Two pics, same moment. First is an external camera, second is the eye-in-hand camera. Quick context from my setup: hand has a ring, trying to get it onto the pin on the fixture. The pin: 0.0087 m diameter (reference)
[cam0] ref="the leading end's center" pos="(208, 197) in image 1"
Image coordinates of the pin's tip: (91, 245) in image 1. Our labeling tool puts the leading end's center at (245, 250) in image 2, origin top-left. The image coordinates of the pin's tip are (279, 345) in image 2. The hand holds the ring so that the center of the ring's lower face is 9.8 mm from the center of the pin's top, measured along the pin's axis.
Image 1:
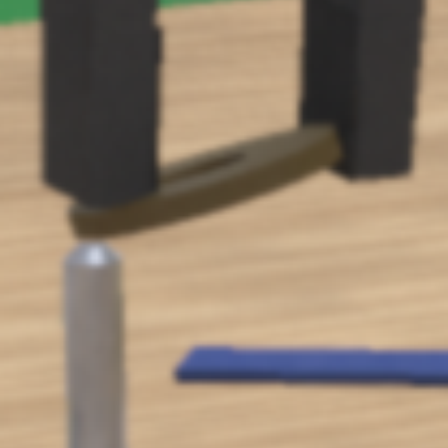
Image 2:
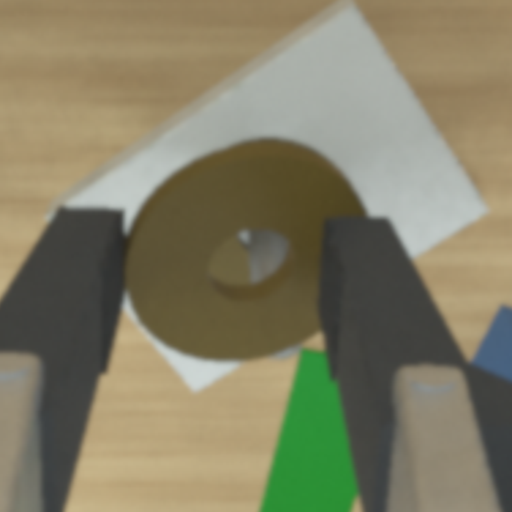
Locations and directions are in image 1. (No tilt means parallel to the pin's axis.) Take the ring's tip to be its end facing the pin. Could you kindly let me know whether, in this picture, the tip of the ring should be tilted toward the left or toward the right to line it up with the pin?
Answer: The tip should be tilted toward the left.
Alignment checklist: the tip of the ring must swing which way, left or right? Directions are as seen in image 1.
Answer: left
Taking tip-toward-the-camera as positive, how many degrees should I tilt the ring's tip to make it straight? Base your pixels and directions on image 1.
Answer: -4 degrees
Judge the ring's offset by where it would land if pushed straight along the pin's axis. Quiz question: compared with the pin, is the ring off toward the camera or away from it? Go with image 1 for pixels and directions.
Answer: Toward it
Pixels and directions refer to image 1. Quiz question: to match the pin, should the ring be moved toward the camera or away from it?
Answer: Away from it
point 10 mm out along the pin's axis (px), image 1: (89, 176)
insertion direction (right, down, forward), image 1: [0.02, 0.98, 0.19]
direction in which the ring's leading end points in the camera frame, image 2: [-0.23, -0.58, 0.78]
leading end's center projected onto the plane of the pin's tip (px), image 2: (244, 224)
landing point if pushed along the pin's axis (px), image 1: (209, 266)
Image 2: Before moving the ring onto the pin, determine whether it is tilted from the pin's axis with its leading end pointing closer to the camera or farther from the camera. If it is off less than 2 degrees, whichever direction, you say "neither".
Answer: closer
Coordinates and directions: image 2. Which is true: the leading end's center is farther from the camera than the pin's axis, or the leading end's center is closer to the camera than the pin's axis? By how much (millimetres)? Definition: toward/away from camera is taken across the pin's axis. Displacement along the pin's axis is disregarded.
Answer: 23.2 mm closer
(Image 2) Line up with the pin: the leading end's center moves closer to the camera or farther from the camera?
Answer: farther
